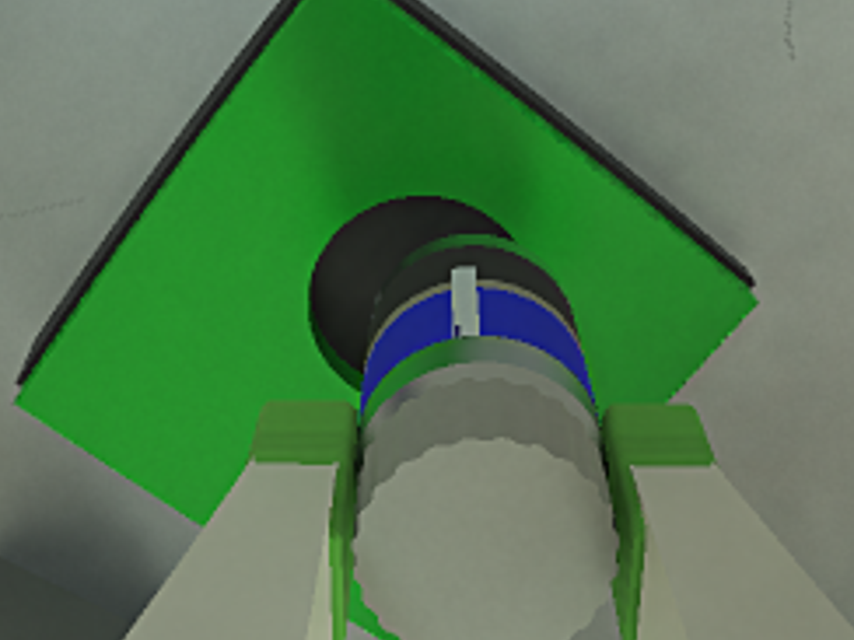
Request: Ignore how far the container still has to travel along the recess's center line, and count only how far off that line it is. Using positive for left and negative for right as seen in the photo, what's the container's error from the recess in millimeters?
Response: -5.7 mm

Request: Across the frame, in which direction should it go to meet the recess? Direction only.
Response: left

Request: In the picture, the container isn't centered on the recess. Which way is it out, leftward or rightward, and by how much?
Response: Rightward, 5.7 mm

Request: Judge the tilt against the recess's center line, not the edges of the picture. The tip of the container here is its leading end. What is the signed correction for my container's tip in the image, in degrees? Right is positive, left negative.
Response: -2°

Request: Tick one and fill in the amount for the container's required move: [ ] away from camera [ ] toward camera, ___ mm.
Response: Toward camera, 0.8 mm
